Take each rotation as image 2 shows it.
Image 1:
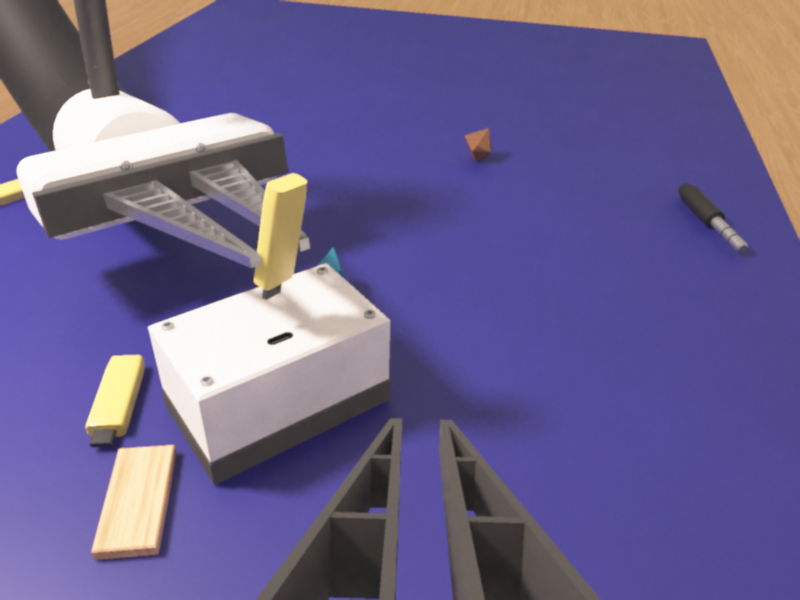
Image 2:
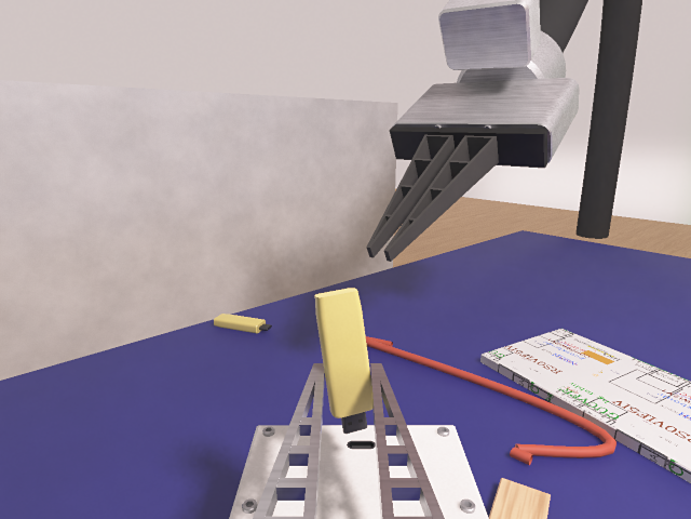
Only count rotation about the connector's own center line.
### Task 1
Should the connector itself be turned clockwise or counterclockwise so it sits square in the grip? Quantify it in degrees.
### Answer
Clockwise, 15°

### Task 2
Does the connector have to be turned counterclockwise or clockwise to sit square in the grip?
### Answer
Clockwise
